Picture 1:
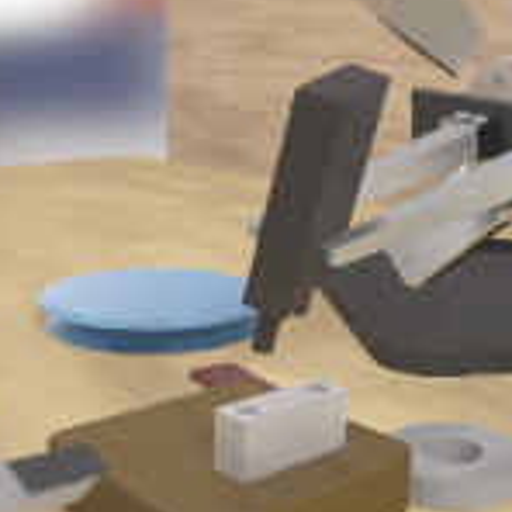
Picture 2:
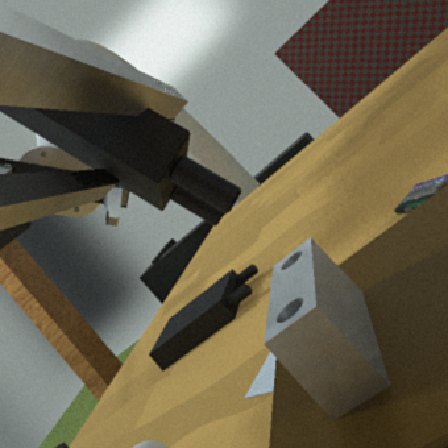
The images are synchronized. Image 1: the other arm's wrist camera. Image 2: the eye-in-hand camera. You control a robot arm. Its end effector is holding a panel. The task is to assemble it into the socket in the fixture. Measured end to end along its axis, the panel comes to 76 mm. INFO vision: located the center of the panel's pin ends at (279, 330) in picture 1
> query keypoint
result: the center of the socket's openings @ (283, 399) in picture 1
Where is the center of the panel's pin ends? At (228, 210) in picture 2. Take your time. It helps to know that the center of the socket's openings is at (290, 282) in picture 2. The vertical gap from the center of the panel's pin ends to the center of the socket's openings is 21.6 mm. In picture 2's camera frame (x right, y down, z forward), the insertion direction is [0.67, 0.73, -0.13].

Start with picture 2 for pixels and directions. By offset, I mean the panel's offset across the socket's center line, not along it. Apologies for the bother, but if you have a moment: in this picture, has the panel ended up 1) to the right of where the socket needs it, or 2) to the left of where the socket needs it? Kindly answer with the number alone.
1

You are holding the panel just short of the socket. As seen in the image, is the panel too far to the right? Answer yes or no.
Yes

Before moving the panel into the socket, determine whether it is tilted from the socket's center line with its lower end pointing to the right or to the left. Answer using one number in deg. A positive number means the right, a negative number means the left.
+16.5

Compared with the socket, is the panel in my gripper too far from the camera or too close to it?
It's too far from the camera.

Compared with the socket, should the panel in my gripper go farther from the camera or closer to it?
It should go closer to the camera.

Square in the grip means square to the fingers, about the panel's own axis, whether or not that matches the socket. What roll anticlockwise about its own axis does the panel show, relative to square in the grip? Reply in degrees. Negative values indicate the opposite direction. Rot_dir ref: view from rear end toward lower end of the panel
+27.0

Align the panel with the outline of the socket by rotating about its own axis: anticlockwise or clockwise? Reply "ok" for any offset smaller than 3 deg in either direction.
Clockwise

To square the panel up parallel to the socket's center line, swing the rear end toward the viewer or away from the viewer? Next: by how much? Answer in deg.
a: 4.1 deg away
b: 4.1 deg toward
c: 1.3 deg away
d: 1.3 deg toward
b
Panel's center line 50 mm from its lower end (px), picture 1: (323, 171)
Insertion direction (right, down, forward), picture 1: [-0.01, 0.97, 0.24]
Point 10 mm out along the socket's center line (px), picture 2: (260, 250)
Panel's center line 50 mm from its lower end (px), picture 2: (61, 110)
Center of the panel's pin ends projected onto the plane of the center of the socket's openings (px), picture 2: (291, 278)
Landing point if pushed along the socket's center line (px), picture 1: (277, 400)

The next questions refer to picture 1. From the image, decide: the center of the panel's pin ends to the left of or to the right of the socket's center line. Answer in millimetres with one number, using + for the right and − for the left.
-1.7
